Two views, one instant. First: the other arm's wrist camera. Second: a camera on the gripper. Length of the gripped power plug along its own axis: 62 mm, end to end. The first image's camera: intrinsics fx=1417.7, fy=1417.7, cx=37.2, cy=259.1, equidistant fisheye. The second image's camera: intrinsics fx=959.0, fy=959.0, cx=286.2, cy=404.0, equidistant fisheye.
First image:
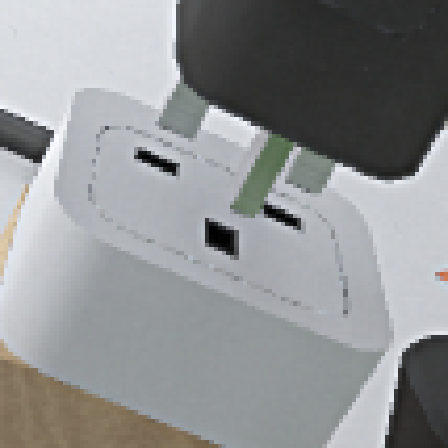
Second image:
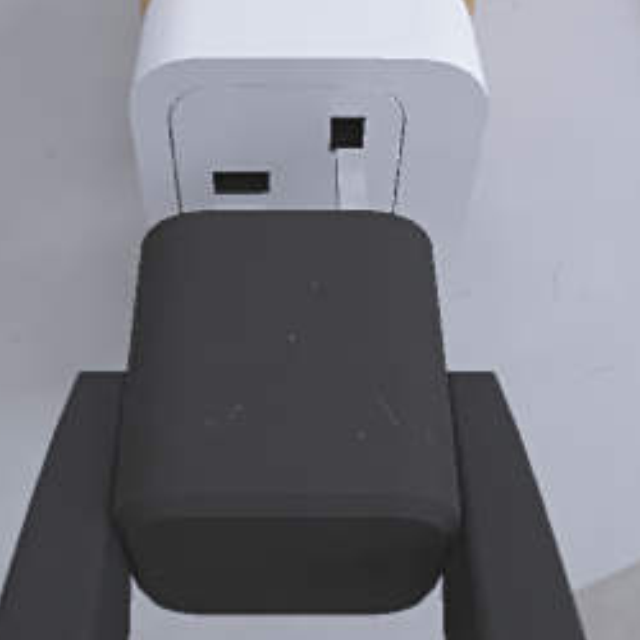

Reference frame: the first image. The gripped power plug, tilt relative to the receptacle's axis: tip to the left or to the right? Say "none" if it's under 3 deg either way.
none
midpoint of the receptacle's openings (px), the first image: [221, 215]
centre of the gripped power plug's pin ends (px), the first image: [239, 182]
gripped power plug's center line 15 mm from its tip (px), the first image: [283, 98]
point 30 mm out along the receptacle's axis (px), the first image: [311, 47]
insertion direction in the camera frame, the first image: [-0.38, 0.80, 0.47]
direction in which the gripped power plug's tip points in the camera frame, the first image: [-0.38, 0.80, 0.47]
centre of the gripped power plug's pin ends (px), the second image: [286, 209]
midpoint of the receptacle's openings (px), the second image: [286, 182]
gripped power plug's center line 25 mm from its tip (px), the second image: [286, 335]
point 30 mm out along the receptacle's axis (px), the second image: [286, 328]
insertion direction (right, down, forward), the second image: [0.00, -0.85, 0.52]
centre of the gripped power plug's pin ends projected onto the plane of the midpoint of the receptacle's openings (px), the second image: [286, 182]
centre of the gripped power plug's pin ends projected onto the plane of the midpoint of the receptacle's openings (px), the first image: [221, 215]
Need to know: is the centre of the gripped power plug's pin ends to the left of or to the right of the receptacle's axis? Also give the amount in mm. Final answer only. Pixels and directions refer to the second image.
0.0 mm
